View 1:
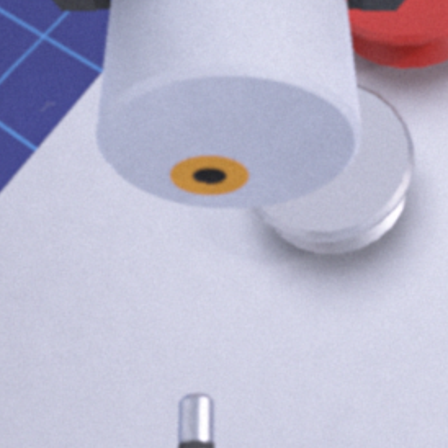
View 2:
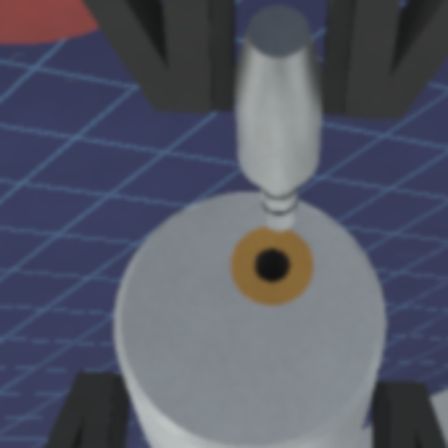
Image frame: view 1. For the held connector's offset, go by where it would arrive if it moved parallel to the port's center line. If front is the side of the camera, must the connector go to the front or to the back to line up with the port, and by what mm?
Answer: To the back, 4.1 mm.
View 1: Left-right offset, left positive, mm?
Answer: 0.9 mm
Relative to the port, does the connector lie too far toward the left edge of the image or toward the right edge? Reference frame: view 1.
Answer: It lies too far toward the left edge.
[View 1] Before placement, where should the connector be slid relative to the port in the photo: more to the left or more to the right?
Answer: It should be slid more to the right.
